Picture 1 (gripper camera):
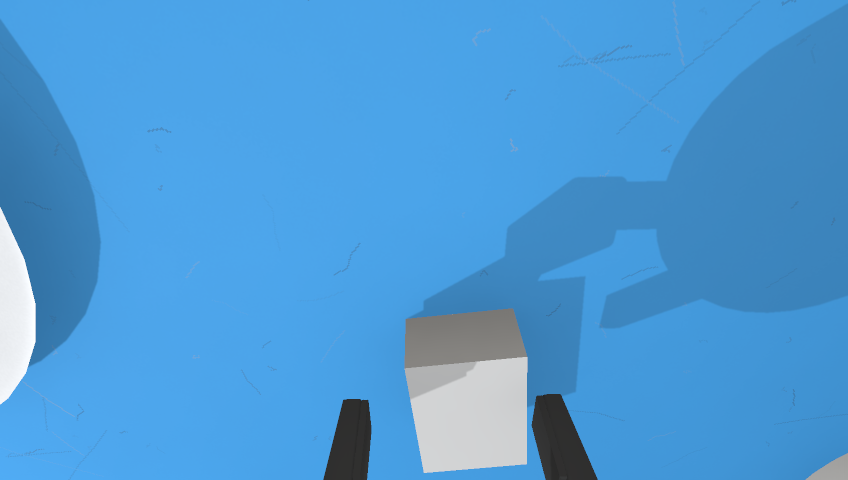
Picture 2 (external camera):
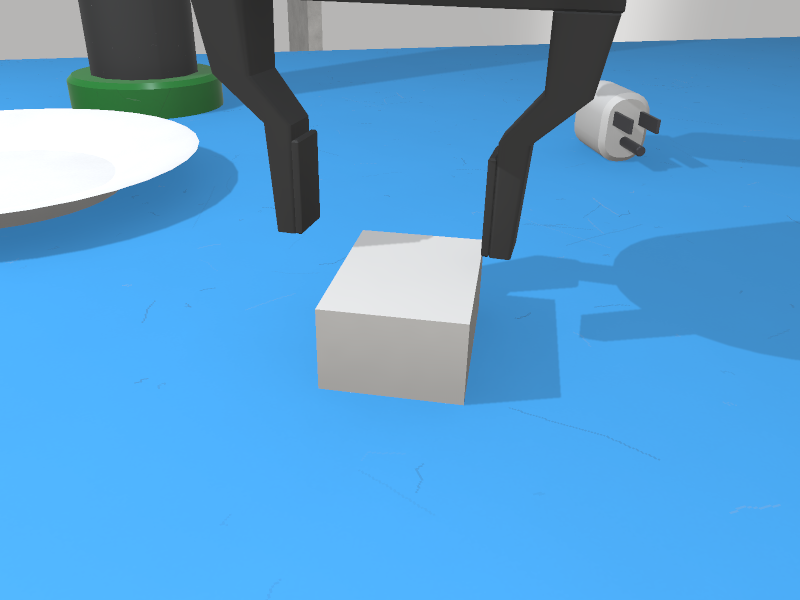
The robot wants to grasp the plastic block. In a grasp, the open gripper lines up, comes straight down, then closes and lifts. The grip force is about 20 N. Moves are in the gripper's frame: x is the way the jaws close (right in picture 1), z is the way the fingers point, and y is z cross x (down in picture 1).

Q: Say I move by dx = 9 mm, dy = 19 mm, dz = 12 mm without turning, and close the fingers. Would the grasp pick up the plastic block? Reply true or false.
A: true

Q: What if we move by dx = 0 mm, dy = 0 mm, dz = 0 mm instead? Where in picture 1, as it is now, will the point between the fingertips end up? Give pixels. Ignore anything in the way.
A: (452, 411)

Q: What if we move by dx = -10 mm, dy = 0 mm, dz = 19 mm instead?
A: (417, 364)
